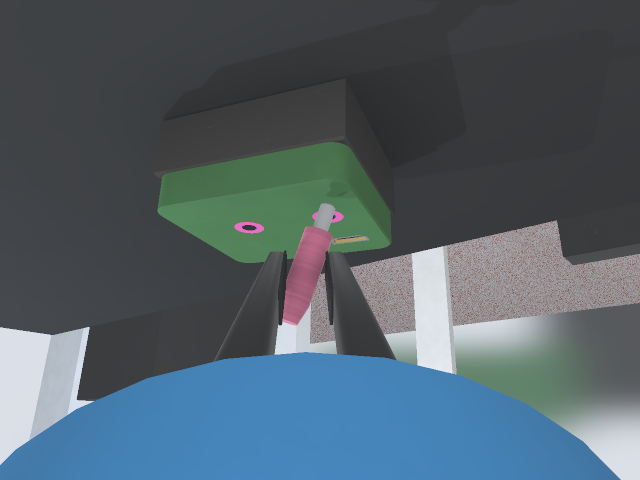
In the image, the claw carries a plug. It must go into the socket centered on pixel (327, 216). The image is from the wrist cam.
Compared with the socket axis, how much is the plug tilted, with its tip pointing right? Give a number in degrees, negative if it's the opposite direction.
17

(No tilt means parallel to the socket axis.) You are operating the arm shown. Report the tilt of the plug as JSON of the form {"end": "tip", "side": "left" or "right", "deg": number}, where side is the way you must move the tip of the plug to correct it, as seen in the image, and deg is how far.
{"end": "tip", "side": "left", "deg": 17}

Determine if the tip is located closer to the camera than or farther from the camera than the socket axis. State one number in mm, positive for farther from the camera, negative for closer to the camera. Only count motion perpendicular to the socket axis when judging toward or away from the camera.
-17.0

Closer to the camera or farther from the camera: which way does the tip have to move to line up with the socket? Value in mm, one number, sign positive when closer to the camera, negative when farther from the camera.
-17.0

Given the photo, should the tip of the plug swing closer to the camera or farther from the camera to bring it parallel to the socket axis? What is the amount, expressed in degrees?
2 deg farther

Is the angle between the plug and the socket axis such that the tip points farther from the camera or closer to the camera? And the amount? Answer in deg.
2 deg closer

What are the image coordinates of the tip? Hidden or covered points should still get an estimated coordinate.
(328, 205)

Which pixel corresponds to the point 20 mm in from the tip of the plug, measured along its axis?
(310, 256)

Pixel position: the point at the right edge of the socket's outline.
(335, 216)

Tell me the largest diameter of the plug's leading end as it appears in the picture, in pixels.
11

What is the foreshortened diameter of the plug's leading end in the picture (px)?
4

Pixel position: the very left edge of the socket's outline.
(320, 216)

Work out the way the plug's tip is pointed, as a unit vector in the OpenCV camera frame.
[0.31, -0.90, 0.31]

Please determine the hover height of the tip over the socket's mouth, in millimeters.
3.0

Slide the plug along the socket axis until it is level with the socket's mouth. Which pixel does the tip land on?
(328, 197)
